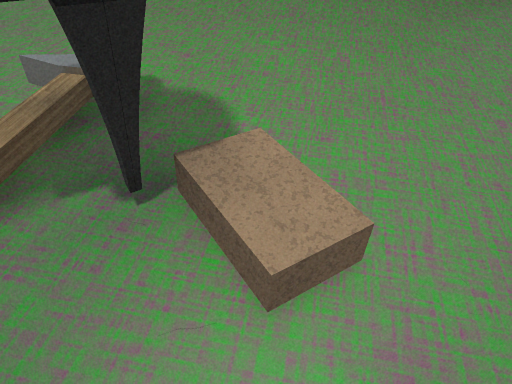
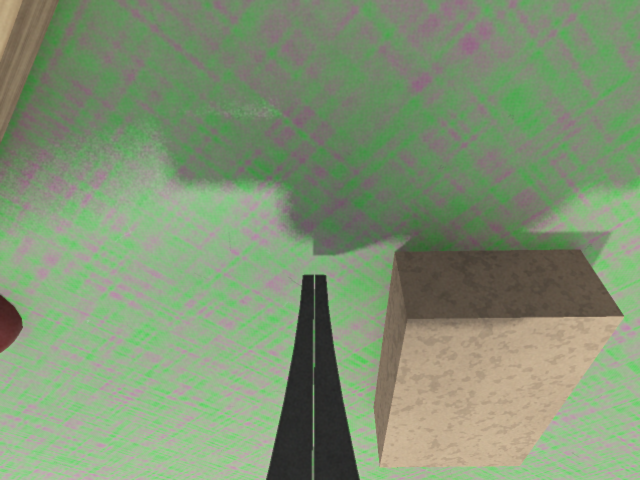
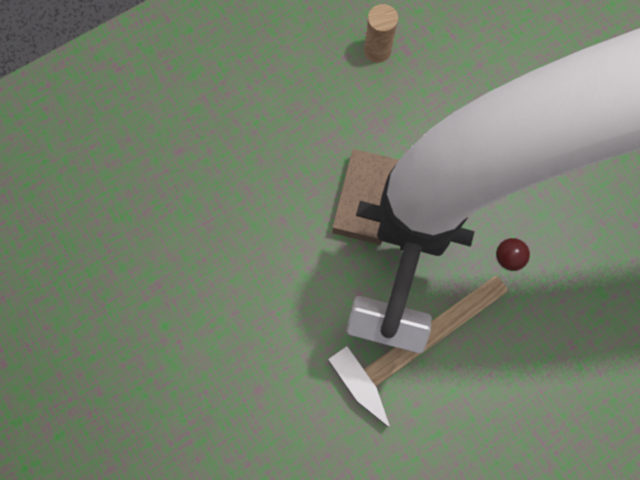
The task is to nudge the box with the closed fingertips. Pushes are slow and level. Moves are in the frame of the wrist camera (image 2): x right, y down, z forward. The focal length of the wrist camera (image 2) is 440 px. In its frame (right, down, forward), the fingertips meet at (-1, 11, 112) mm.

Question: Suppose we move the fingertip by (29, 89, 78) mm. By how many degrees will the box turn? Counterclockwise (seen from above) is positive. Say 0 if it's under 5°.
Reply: 0

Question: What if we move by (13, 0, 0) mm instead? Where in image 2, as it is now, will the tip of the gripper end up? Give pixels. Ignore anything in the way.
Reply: (365, 280)

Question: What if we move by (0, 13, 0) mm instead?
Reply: (314, 331)

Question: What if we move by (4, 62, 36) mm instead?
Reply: (326, 455)
